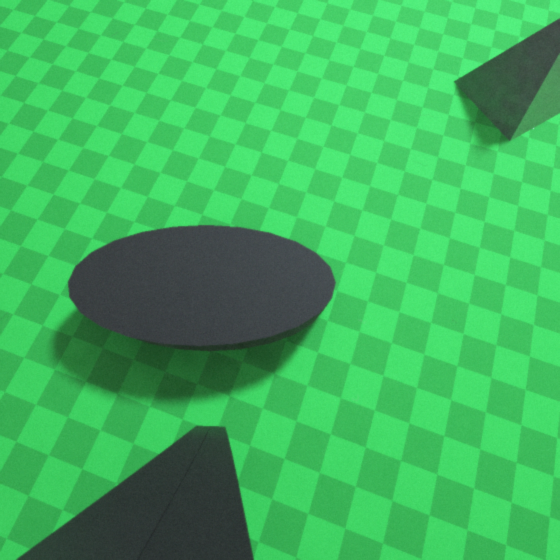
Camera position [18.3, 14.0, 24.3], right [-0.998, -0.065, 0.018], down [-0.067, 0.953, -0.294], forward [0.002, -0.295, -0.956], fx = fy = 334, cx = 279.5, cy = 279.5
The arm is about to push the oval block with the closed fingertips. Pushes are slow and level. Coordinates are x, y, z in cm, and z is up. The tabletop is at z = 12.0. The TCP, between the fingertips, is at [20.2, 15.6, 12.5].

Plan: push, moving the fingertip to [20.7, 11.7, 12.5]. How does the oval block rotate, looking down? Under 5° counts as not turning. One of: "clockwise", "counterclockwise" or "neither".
neither

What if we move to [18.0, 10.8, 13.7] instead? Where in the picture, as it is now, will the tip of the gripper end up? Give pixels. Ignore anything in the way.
[290, 283]

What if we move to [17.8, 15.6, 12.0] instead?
[284, 434]

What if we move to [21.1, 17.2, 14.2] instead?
[158, 502]
